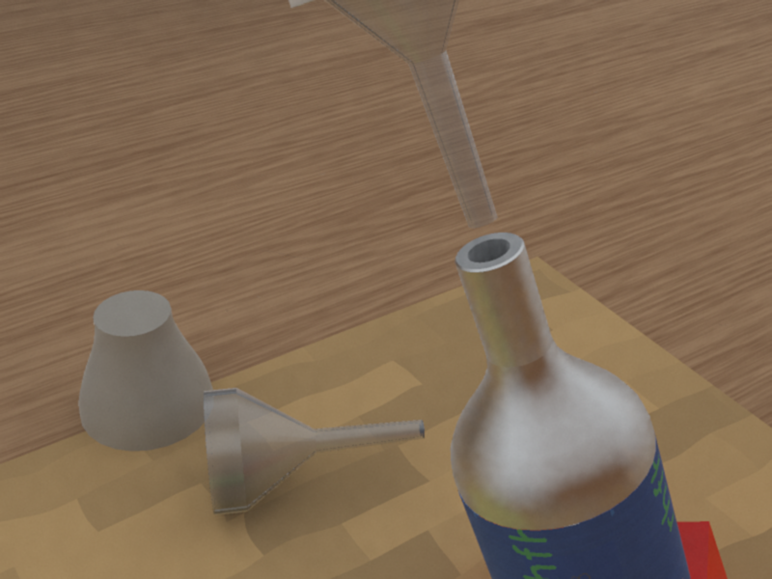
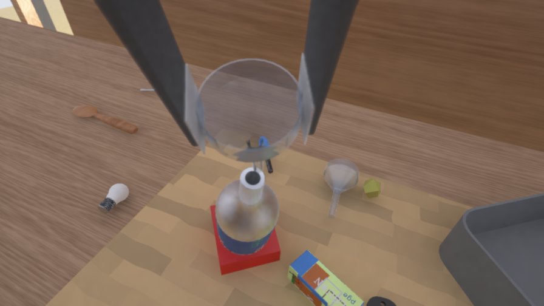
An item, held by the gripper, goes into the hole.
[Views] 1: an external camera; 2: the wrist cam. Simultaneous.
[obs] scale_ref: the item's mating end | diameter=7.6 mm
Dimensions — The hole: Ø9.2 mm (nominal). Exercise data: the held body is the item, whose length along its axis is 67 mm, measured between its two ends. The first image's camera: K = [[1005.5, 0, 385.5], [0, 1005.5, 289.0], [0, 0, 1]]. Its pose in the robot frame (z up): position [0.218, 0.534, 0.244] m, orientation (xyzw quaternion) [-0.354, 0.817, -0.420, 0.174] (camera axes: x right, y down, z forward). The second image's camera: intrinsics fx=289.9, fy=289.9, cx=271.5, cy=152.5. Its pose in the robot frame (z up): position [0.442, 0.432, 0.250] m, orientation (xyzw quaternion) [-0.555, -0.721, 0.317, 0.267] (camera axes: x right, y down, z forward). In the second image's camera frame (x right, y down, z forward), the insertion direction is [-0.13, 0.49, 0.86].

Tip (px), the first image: (482, 221)
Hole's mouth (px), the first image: (488, 250)
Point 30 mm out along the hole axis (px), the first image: (447, 121)
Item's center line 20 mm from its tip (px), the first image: (451, 128)
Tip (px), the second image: (258, 167)
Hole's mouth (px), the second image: (252, 177)
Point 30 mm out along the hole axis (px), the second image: (257, 152)
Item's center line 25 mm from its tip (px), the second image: (256, 149)
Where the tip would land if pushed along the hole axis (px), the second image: (257, 174)
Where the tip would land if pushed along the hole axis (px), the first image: (494, 257)
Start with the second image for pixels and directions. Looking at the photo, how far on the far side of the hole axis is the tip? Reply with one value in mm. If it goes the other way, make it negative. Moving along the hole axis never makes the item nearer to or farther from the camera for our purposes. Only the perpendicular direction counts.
2.9
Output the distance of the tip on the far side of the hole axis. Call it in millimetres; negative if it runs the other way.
2.9
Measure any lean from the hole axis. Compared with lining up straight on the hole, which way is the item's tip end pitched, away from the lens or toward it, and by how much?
Away from the lens, 8°
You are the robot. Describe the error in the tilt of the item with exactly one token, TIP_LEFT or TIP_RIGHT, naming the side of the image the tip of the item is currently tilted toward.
TIP_RIGHT
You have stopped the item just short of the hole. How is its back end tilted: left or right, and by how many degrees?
Left, 6°
